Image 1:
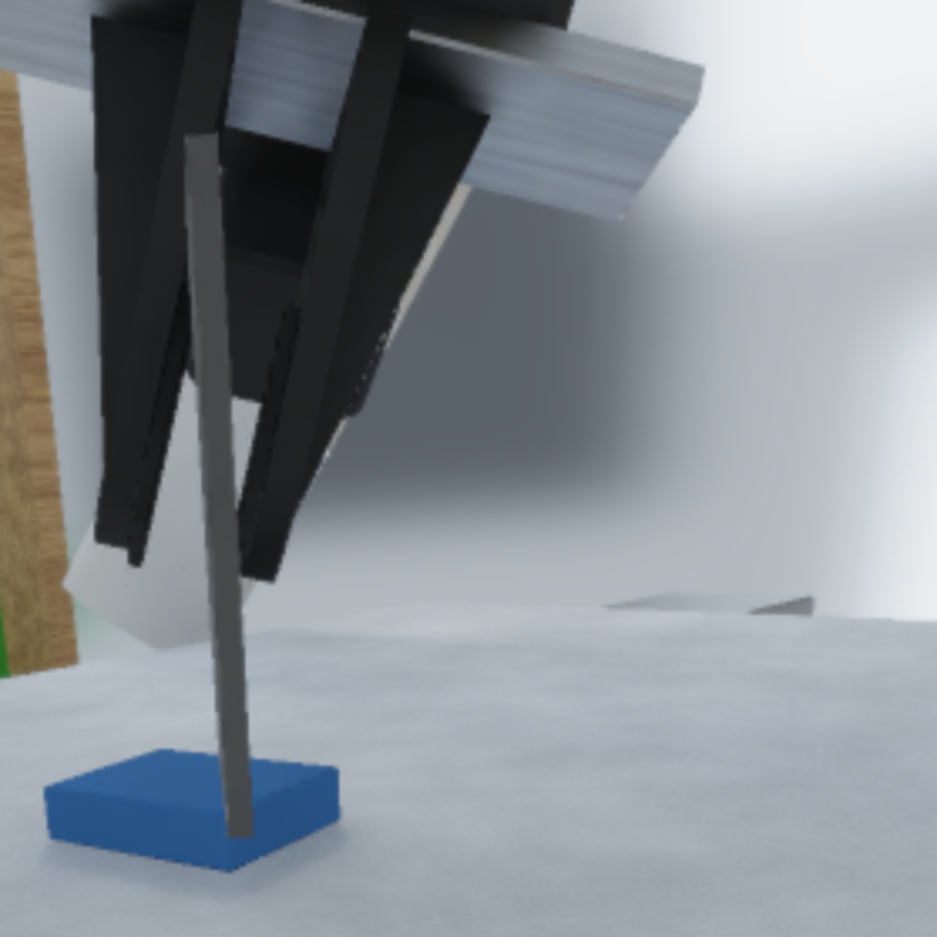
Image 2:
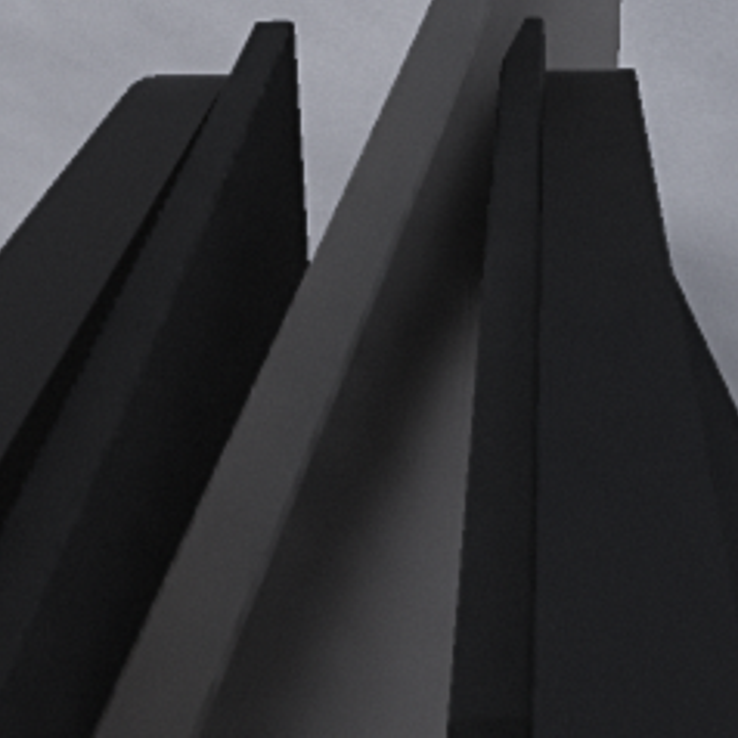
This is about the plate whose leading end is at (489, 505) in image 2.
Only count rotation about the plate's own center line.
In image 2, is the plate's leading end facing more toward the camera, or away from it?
Away
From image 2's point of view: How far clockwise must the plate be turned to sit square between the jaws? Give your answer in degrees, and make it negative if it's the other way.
-17.0
